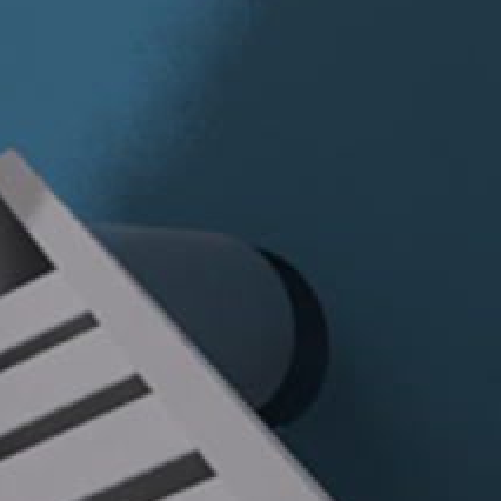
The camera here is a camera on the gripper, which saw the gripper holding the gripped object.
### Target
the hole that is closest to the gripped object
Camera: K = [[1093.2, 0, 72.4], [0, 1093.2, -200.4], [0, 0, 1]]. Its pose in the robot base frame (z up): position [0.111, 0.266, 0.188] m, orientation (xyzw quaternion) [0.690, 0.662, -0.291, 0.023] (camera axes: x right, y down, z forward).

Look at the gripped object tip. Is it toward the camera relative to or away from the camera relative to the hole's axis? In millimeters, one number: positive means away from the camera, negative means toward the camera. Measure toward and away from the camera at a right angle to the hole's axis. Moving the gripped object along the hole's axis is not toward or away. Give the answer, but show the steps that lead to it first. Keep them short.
Tip at (210, 323), hole at (244, 336)
Gap along the axis ≈ 7.3 mm
Pushed straight in, it lands at (233, 320)
Its miss has a component of 8.8 px away from the camera
Scale that way ≈ 9.06 px/mm
Offset = 8.8 / 9.06 = 1.0 mm
Answer: 1.0
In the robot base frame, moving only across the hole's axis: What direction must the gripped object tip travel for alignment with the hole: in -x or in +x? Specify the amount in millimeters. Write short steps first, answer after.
Move down in the image ≈ 1.7 mm, along [0.98, 0.20, 0.00]
Move away from the camera ≈ -1.0 mm, along [0.20, -0.98, 0.00]
x: 1.7 × 0.98 + -1.0 × 0.2 = 1.5 mm
Answer: +x, 1.5 mm
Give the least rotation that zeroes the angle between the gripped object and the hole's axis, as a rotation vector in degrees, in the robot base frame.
[0, 0, 0]
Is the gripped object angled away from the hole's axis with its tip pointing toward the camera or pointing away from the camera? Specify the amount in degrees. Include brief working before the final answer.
If it were straight, the gripped object would be seen about 19° from end-on
It's seen about 20° from end-on
Its tail end leans 20 - 19 = 1° away from the camera, so its tip points toward the camera
Answer: toward, 1°
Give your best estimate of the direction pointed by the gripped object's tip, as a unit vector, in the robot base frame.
[0.00, 0.01, -1.00]
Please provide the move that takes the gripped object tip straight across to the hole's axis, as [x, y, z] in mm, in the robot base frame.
[1.4, 1.3, 0.0]
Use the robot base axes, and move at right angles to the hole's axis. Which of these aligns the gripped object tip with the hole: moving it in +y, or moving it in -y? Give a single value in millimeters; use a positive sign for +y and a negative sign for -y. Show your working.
Move down in the image ≈ 1.7 mm, along [0.98, 0.20, 0.00]
Move away from the camera ≈ -1.0 mm, along [0.20, -0.98, 0.00]
y: 1.7 × 0.2 + -1.0 × -0.98 = 1.3 mm
Answer: 1.3
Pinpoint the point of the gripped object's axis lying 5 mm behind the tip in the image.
(193, 325)
